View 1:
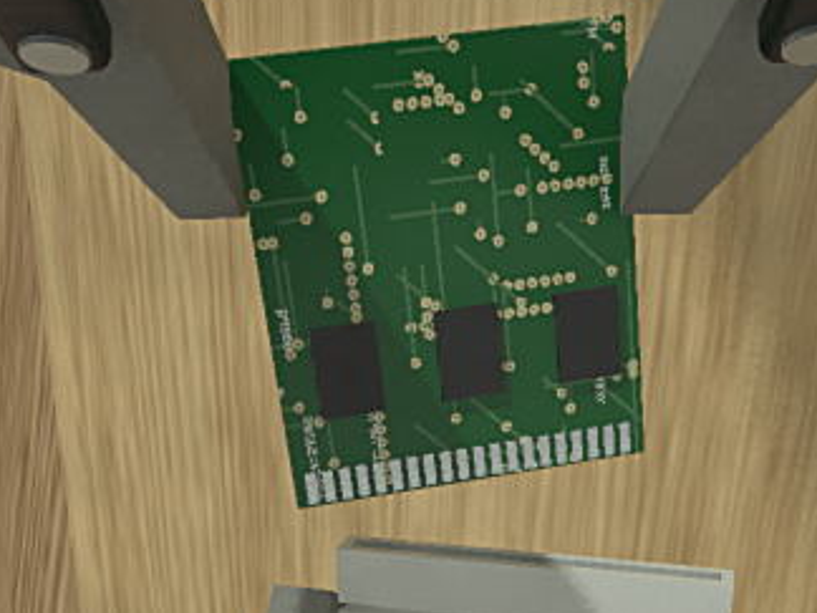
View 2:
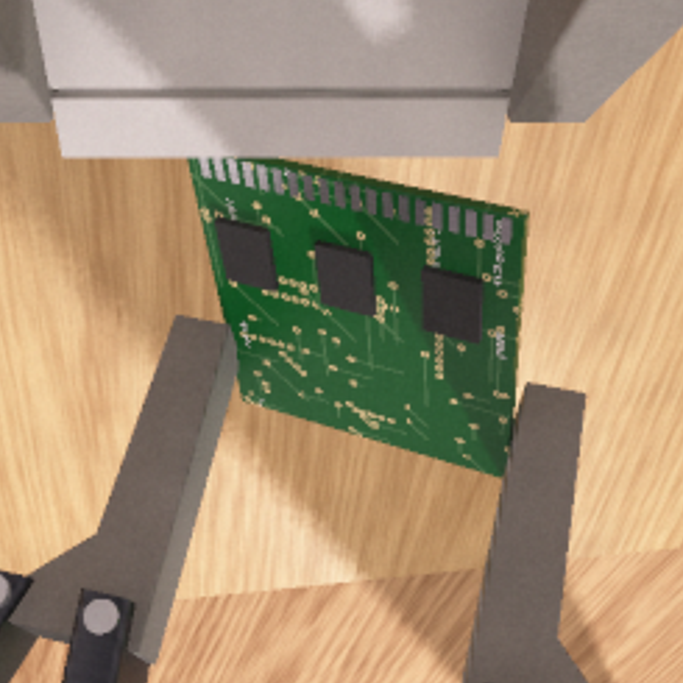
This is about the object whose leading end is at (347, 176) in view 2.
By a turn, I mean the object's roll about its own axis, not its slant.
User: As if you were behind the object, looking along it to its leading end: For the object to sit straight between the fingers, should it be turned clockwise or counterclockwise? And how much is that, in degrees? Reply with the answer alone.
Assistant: clockwise, 11°
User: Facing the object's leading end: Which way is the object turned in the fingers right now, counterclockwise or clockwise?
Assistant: clockwise
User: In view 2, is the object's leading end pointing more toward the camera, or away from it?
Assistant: toward
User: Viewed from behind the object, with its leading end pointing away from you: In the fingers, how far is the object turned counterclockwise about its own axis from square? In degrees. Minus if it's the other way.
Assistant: 11
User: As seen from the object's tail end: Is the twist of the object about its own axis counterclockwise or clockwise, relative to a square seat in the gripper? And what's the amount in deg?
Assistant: counterclockwise, 11°
